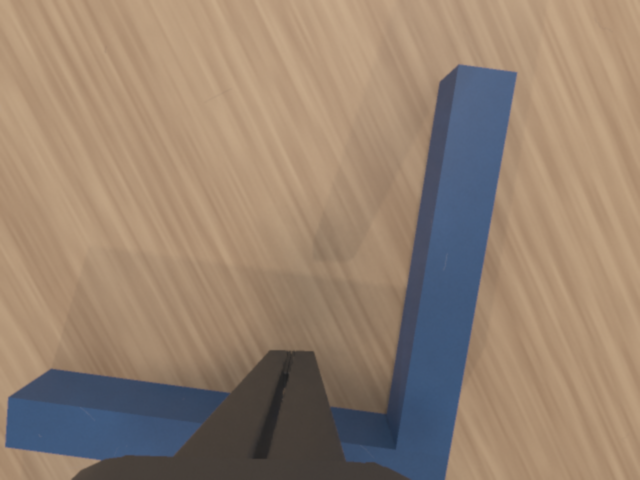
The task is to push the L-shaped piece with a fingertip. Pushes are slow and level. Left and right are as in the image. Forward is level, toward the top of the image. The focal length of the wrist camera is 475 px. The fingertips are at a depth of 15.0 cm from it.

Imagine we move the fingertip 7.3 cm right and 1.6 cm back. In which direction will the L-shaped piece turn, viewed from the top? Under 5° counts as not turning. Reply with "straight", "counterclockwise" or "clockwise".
straight
